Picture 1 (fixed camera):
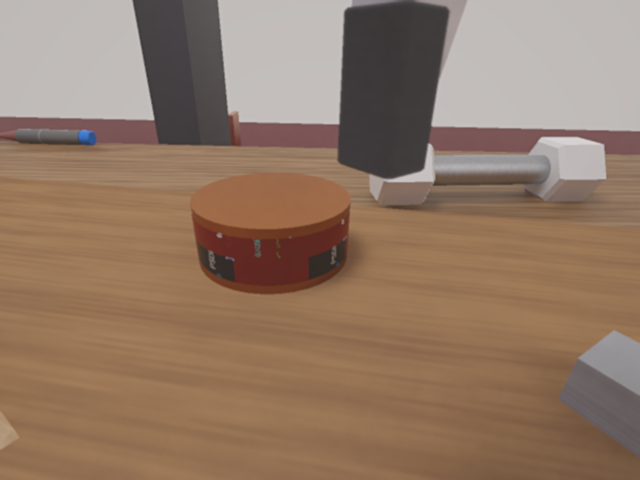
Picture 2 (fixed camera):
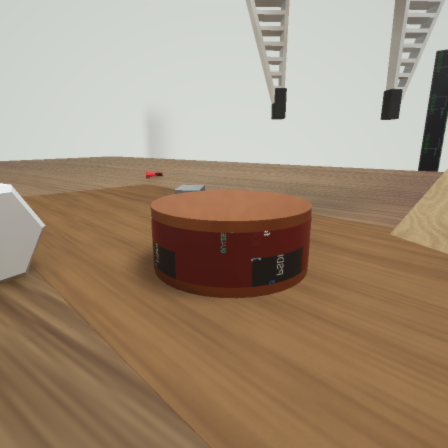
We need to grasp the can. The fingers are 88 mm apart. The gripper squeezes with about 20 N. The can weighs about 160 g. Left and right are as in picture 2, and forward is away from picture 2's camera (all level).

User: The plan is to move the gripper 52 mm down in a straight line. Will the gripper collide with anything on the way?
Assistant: No.
